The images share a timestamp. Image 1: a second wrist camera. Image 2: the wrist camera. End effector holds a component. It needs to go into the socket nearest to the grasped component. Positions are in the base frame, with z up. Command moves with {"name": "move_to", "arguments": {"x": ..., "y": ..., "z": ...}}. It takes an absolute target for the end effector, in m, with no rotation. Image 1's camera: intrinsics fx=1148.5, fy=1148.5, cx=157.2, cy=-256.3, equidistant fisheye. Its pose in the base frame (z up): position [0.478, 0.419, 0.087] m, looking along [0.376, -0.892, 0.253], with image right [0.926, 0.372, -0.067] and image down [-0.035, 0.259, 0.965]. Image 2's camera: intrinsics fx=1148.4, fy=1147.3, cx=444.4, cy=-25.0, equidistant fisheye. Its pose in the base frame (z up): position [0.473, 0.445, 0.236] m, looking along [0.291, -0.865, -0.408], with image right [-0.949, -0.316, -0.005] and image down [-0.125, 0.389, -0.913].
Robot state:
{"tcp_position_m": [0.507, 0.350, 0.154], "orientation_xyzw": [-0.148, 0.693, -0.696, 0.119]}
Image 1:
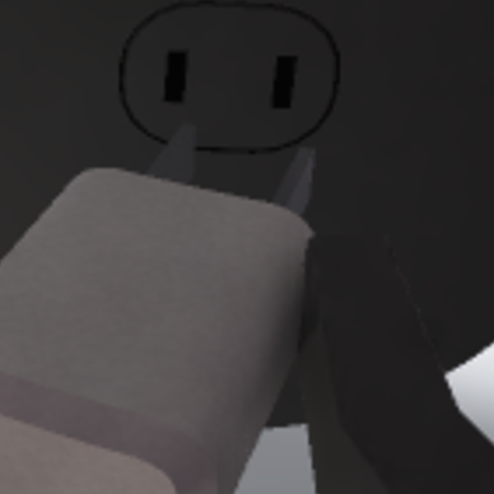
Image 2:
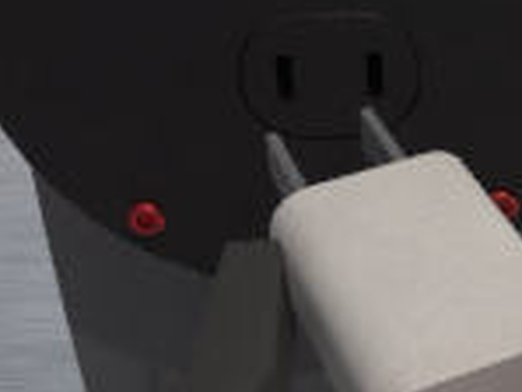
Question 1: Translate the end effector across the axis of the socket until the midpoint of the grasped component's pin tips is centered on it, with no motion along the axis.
{"name": "move_to", "arguments": {"x": 0.506, "y": 0.350, "z": 0.154}}
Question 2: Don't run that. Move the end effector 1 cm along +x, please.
{"name": "move_to", "arguments": {"x": 0.517, "y": 0.350, "z": 0.154}}
